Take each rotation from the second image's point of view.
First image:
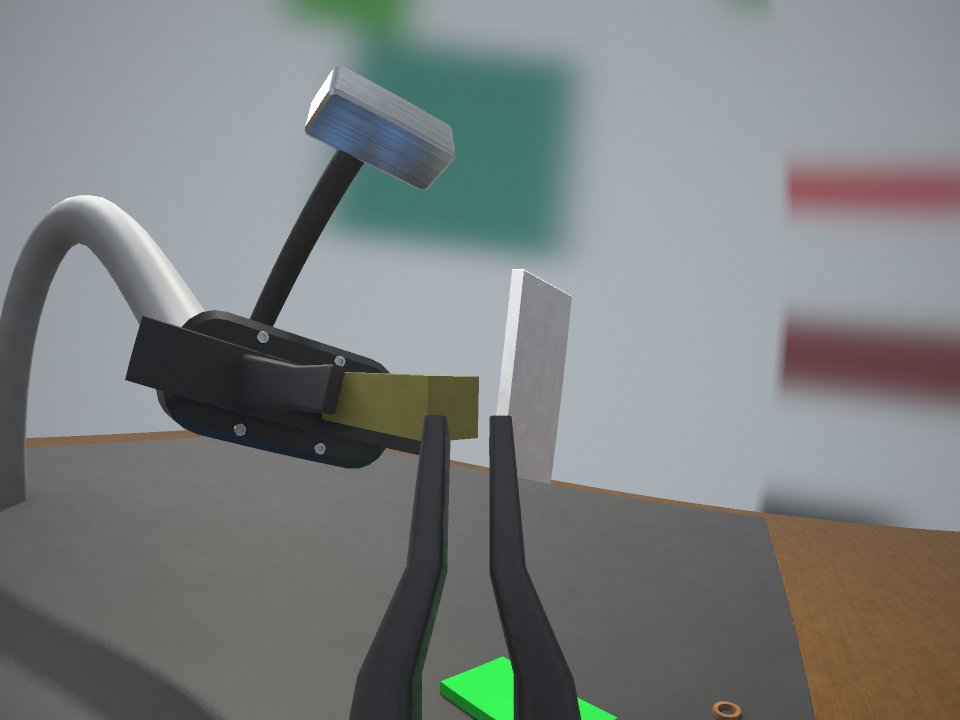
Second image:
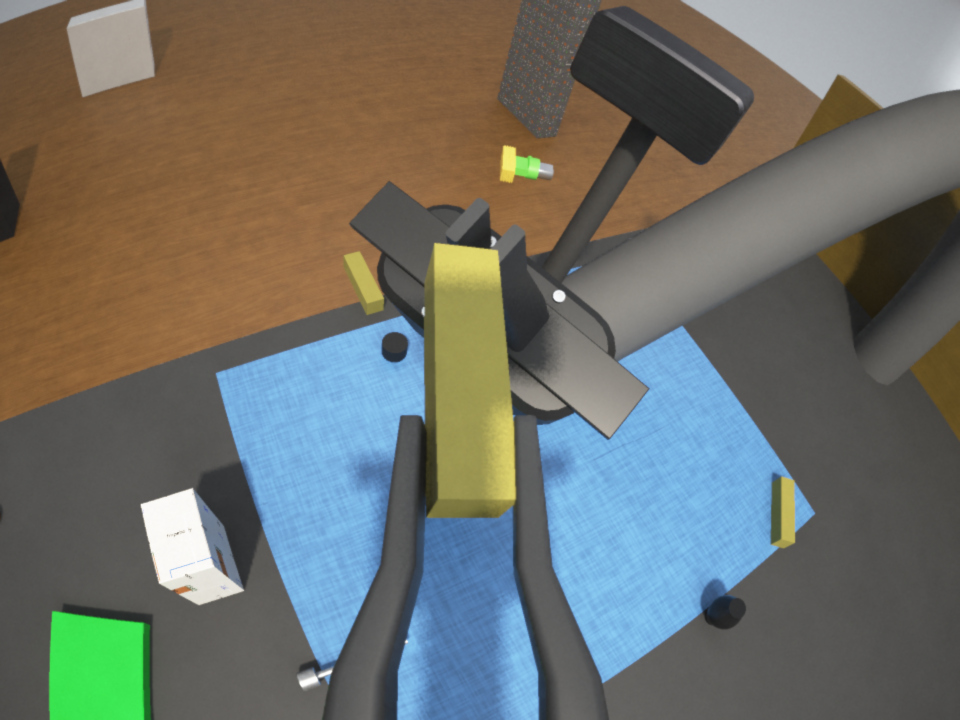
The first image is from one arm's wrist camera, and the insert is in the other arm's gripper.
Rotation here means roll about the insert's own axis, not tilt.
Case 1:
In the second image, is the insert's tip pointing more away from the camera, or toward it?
away

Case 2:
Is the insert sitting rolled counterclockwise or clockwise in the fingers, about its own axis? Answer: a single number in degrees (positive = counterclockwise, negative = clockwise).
-14

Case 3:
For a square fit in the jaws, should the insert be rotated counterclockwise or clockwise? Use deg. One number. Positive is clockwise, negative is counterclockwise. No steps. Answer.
-14
